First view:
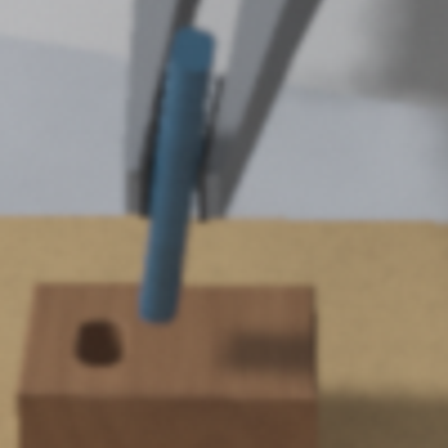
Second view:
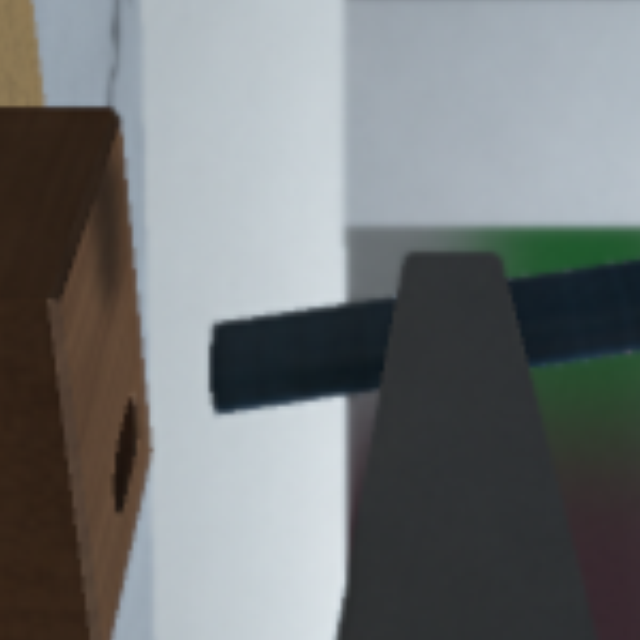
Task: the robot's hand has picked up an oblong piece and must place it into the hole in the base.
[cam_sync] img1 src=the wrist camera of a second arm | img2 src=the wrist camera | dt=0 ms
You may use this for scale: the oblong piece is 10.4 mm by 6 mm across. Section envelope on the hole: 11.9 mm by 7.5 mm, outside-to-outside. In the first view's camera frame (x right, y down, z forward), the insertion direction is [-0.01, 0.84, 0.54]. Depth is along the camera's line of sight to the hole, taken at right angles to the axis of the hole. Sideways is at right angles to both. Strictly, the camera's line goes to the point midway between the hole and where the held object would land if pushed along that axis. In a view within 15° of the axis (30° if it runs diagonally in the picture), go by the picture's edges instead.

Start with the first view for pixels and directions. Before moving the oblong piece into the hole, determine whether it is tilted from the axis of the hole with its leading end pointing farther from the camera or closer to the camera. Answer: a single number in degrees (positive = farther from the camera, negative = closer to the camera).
5

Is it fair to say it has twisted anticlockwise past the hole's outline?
No

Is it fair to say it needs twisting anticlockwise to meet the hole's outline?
Yes

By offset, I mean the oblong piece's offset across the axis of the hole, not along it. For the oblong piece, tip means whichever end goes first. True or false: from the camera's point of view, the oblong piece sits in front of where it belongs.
True

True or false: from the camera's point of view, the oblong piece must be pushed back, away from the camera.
True

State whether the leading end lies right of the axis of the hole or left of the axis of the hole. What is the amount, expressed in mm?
Right, 9 mm

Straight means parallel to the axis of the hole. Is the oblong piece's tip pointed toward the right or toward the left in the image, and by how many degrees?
Toward the left, 6°

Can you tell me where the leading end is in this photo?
x=159, y=302

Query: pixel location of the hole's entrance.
x=101, y=342

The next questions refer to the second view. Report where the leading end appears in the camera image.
x=215, y=367

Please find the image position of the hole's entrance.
x=126, y=451

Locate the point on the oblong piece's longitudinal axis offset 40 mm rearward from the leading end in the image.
x=612, y=308

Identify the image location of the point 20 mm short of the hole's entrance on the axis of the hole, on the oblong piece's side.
x=325, y=451

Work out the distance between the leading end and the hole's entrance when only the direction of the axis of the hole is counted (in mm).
9 mm

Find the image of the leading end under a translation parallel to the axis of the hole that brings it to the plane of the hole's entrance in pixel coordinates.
x=122, y=367

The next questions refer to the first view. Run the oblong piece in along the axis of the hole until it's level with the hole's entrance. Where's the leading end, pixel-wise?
x=160, y=350

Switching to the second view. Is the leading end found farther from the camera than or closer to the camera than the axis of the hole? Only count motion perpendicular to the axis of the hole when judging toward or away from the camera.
Closer

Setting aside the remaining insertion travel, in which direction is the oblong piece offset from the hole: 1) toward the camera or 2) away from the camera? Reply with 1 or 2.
1
